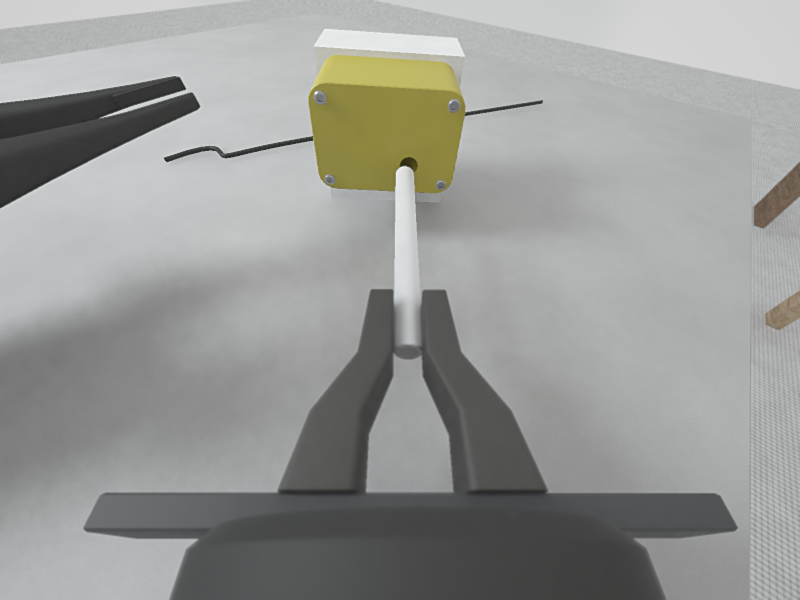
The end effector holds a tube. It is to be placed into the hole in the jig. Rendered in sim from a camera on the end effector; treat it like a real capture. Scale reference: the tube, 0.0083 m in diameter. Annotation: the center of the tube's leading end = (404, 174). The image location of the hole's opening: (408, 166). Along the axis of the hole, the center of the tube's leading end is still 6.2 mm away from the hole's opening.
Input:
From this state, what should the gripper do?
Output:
Move the tube 2.0 mm to the right and 1.0 mm toward the viewer. Then push it straight in.
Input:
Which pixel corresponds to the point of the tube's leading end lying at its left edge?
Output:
(395, 175)
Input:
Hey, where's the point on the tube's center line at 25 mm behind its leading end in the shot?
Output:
(405, 206)
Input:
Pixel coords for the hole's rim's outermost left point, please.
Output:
(399, 166)
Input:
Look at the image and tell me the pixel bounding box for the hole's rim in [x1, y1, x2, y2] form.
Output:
[399, 157, 417, 174]
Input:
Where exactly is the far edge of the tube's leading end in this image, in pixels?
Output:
(405, 183)
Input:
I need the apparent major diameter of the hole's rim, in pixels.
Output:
18
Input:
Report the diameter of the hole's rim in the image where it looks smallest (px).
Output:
17
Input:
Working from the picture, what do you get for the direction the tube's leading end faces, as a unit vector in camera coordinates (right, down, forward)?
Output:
[0.00, -0.76, 0.64]
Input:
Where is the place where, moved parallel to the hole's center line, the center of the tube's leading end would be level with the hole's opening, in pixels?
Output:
(404, 168)
